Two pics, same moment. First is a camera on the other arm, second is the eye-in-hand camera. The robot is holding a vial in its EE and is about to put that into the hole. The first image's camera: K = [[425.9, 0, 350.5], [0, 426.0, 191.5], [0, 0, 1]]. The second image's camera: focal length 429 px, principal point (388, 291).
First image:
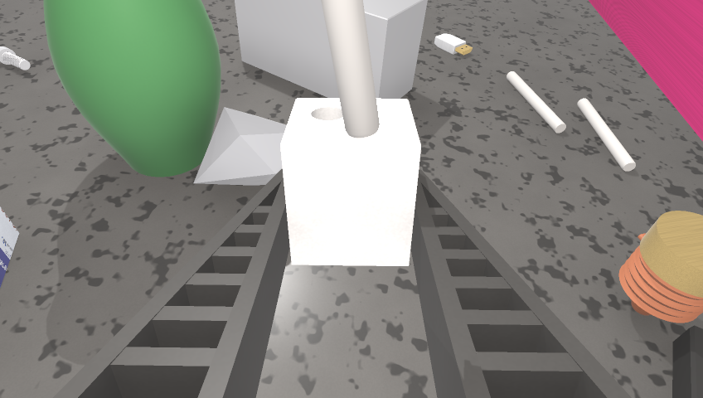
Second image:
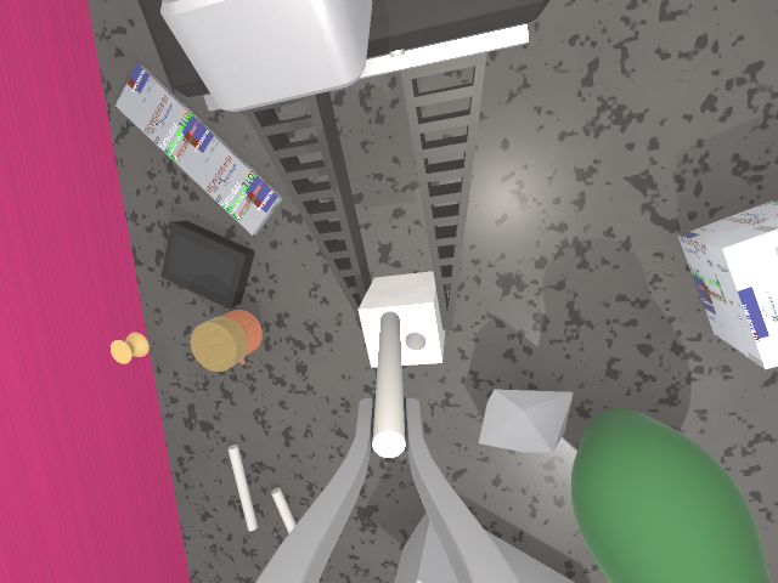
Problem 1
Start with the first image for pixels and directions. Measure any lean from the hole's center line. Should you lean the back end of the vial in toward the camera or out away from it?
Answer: away
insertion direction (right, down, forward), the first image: [0.00, 0.84, 0.54]
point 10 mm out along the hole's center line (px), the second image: (413, 353)
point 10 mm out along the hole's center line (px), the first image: (327, 76)
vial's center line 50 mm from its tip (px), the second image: (389, 382)
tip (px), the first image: (362, 130)
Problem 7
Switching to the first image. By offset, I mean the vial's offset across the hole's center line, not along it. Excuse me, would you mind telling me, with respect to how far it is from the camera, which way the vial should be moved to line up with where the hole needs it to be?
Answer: Farther from the camera
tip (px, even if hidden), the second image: (390, 319)
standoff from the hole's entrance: 0.7 mm
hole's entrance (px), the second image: (415, 341)
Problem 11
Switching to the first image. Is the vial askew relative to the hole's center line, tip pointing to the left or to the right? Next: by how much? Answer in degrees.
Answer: right, 9.4°
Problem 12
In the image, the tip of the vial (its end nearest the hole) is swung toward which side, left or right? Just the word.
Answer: right
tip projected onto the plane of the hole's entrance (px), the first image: (362, 133)
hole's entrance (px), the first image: (328, 113)
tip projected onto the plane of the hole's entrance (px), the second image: (390, 318)
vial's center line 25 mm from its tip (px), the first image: (345, 22)
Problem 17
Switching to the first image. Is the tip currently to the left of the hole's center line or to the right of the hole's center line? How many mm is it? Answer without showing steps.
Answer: right, 8.7 mm
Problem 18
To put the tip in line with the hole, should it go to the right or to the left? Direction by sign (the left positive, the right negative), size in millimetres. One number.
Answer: 8.7
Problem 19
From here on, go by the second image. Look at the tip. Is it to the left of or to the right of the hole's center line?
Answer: left
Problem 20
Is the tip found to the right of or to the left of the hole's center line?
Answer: left
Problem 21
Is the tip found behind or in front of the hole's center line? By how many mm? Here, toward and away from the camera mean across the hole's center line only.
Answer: in front, 7.6 mm
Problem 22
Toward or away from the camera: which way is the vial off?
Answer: Toward the camera
